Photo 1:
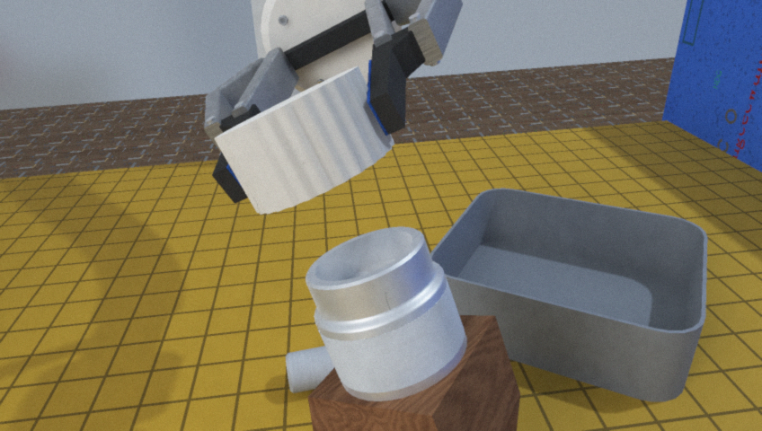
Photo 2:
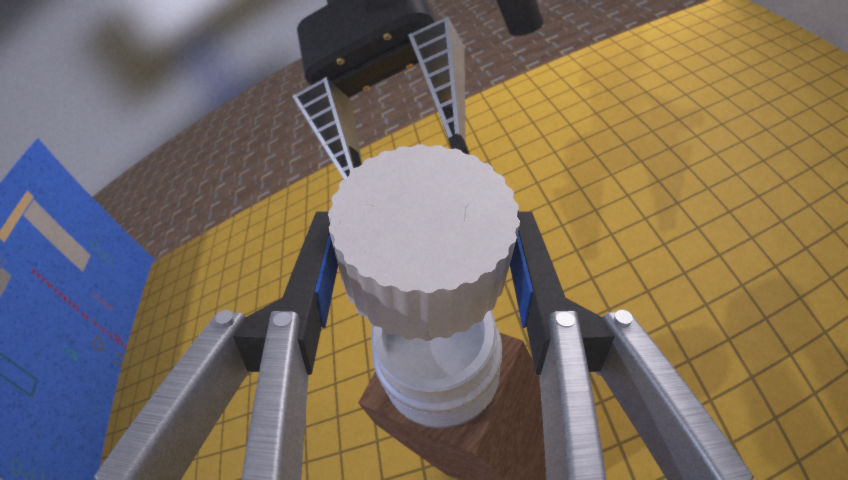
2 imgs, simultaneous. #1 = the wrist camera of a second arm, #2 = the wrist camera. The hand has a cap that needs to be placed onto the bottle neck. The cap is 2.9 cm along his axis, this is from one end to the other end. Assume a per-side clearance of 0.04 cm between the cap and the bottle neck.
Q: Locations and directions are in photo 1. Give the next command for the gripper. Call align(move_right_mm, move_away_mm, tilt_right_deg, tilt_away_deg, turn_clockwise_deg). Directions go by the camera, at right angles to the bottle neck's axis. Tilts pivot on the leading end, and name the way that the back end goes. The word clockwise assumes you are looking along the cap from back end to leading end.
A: align(2.4, 6.9, 6, -1, 0)

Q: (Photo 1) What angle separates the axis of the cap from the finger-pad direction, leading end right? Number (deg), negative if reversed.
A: 0.0
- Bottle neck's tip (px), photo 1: (363, 254)
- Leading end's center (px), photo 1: (325, 175)
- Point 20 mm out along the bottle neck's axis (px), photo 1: (345, 207)
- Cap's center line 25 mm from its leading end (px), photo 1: (291, 111)
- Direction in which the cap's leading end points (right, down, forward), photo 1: [0.43, 0.86, 0.28]
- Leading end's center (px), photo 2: (423, 265)
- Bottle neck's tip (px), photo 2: (433, 330)
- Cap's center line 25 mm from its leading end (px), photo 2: (423, 217)
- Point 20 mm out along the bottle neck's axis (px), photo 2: (428, 307)
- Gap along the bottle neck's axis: 35.7 mm
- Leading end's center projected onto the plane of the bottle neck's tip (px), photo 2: (433, 314)
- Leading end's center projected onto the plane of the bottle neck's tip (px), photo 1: (359, 262)
